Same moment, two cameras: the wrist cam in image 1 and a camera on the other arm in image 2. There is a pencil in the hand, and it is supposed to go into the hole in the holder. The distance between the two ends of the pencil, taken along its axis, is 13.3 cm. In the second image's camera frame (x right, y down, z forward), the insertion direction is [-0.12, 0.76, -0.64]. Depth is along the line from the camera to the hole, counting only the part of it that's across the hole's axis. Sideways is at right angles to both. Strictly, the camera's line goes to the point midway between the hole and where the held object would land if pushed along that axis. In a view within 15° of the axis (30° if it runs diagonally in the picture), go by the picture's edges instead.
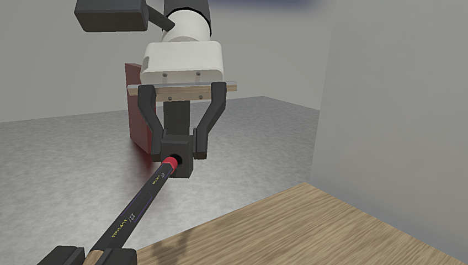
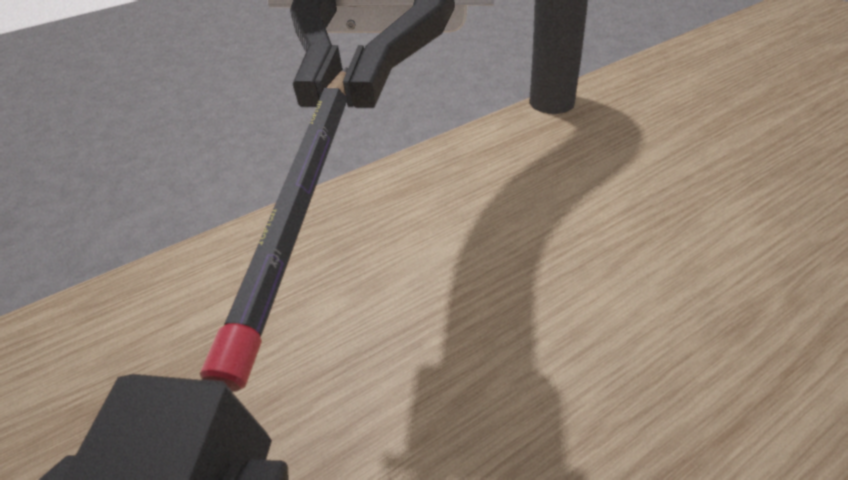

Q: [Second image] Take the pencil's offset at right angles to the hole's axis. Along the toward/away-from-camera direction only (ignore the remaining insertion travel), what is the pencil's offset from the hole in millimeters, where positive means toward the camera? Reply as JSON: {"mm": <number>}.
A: {"mm": 1.2}
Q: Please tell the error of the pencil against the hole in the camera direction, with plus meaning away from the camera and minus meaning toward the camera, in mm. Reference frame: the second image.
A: -1.2 mm
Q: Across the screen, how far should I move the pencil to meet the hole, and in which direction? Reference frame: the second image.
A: 1.4 mm to the left
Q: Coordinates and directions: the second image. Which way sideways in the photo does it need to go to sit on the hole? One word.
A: left
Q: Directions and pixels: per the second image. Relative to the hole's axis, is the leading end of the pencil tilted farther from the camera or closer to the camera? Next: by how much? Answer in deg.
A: 0 deg
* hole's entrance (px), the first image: x=174, y=161
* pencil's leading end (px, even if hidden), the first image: x=170, y=163
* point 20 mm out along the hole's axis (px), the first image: x=168, y=170
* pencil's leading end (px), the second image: x=221, y=384
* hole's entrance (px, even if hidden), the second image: x=205, y=406
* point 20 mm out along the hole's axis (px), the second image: x=237, y=327
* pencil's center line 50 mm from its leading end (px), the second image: x=285, y=222
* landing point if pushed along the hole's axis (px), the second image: x=212, y=406
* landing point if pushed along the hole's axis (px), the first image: x=172, y=160
